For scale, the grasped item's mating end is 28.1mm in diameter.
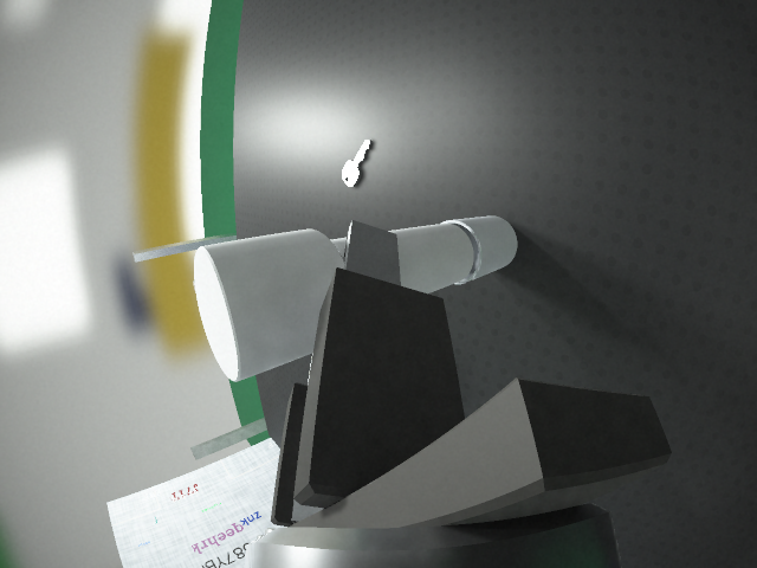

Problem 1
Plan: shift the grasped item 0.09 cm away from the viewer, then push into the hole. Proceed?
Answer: Yes. It's already straight, so go ahead.
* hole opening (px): [453, 252]
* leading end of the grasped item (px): [447, 253]
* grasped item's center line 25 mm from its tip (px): [413, 262]
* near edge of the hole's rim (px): [477, 246]
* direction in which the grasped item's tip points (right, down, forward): [0.72, -0.21, 0.66]
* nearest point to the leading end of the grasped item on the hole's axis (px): [446, 254]
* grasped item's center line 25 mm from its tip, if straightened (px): [413, 262]
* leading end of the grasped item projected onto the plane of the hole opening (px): [454, 251]
